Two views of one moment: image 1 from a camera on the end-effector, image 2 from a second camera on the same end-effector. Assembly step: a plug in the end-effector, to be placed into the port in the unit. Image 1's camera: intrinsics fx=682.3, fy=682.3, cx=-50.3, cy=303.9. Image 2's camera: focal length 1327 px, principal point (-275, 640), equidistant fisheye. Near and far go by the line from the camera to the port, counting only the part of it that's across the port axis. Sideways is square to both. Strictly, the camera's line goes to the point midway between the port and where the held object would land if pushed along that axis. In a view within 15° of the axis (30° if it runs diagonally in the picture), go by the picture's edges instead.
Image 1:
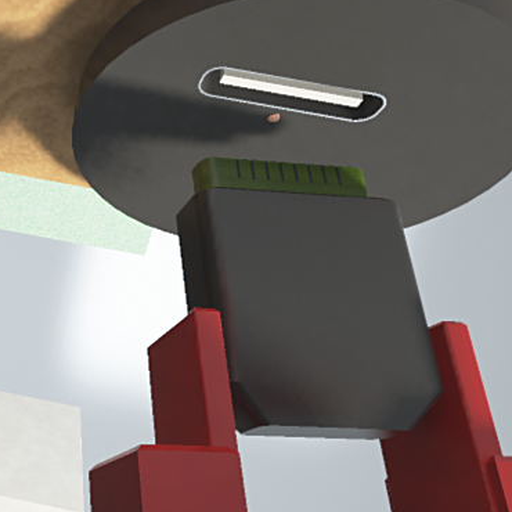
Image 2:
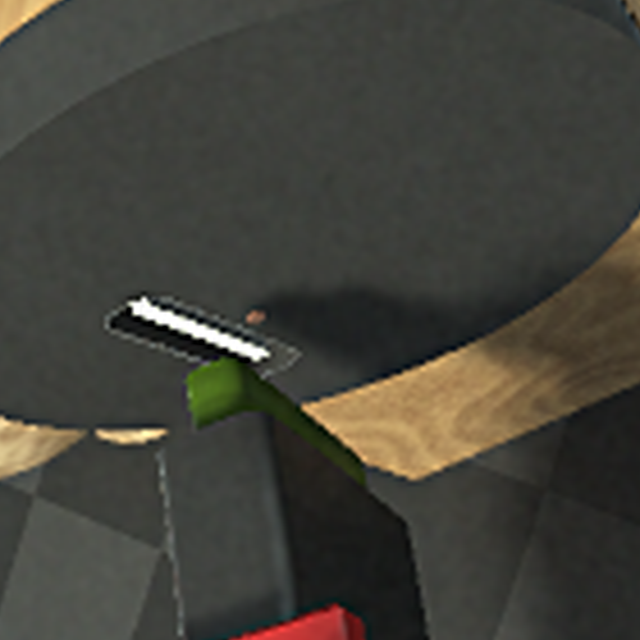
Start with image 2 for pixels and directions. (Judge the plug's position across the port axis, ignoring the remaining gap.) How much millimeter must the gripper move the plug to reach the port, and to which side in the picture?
4.8 mm to the left

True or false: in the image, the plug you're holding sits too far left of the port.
False

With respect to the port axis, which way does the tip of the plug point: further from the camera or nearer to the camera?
further

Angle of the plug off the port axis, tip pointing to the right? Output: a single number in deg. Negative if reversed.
5

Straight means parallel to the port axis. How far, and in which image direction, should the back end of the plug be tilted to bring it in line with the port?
5° to the right

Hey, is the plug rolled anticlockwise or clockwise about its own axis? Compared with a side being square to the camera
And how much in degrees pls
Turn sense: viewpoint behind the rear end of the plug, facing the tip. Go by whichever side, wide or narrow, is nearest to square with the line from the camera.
anticlockwise, 24°

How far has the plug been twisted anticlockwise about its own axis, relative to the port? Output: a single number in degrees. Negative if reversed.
-5

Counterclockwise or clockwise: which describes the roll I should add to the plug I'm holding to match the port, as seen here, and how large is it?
Counterclockwise, 5°.

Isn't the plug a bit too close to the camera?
Yes

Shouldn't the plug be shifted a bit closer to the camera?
No
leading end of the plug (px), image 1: (276, 171)
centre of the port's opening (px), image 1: (290, 94)
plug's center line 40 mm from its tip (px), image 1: (316, 391)
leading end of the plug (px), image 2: (280, 421)
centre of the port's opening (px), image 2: (208, 340)
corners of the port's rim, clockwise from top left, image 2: (96, 324), (149, 292), (304, 355), (256, 380)
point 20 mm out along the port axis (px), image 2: (258, 513)
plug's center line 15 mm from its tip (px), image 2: (304, 556)
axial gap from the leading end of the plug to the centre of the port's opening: 12.2 mm
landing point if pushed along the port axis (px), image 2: (247, 316)
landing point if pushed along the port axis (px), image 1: (278, 115)

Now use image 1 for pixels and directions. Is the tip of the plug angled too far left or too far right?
Too far left

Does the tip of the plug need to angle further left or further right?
Further right
